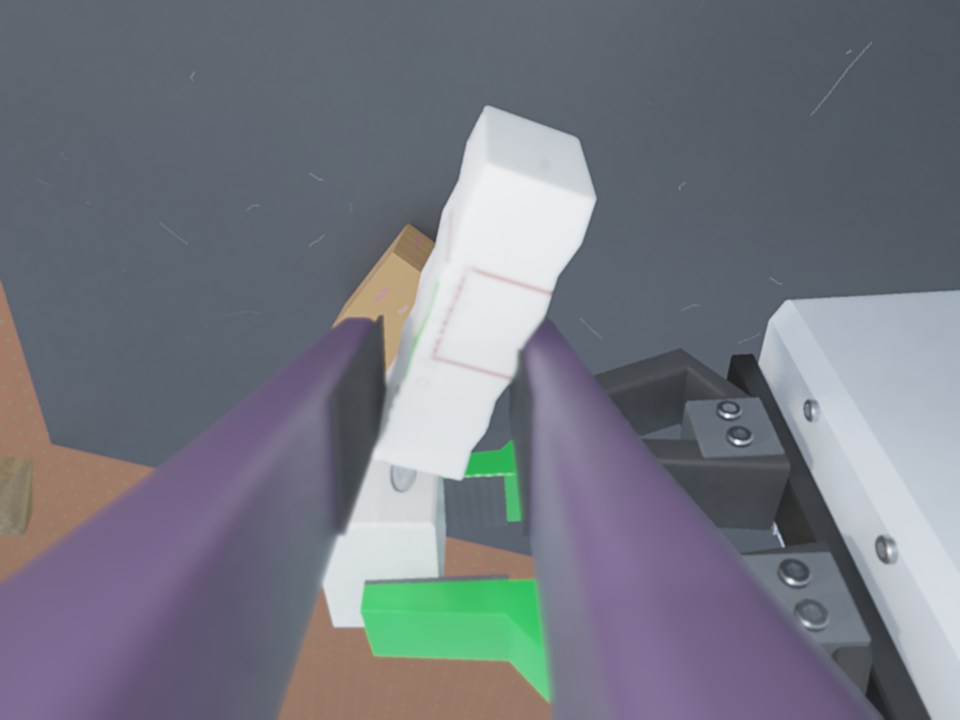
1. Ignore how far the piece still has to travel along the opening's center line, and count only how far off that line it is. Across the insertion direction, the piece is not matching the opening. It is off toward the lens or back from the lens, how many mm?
Toward the lens, 2.2 mm.
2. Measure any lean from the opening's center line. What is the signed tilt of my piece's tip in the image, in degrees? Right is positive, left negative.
-19.4°
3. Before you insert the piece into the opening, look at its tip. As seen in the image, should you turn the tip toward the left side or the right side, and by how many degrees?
The right side, 19.4 degrees
